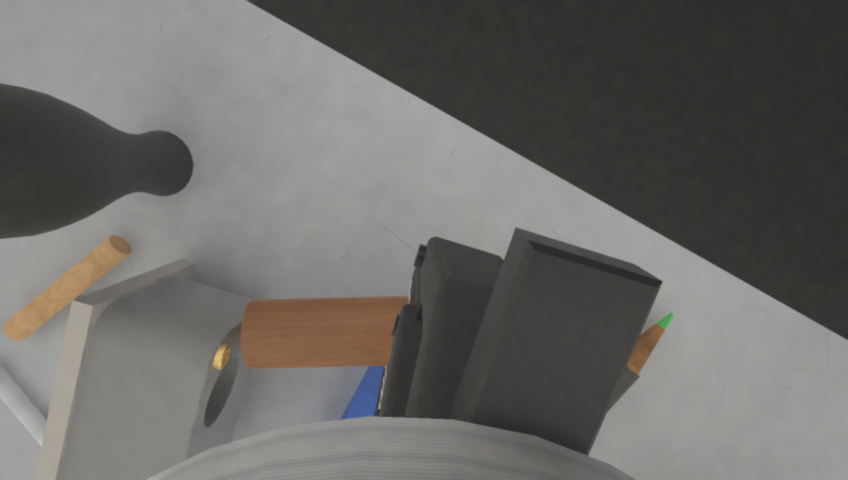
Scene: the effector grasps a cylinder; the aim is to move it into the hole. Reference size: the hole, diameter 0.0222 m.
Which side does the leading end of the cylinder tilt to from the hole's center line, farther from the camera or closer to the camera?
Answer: farther
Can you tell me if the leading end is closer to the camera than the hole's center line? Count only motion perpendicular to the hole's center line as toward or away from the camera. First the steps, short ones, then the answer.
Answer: Leading end at (253, 333), hole at (222, 390)
Gap along the axis ≈ 4.7 mm
Pushed straight in, it lands at (238, 329)
Its miss has a component of 7.7 px closer to the camera
Scale that way ≈ 0.84 px/mm
Offset = 7.7 / 0.84 = 9.2 mm
Answer: yes
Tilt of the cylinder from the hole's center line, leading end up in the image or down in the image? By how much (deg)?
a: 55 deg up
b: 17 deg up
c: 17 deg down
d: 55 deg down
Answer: c
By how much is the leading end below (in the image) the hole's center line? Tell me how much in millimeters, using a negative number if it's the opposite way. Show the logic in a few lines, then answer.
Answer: Leading end at (253, 333), hole at (222, 390)
Gap along the axis ≈ 4.7 mm
Pushed straight in, it lands at (238, 329)
Its miss has a component of 63.1 px up in the image
Scale that way ≈ 3.53 px/mm
Offset = 63.1 / 3.53 = 17.9 mm
Answer: -17.9
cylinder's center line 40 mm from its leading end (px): (387, 330)
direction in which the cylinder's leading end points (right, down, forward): [-1.00, 0.03, 0.02]
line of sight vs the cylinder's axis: 70 deg
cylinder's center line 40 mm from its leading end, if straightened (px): (382, 372)
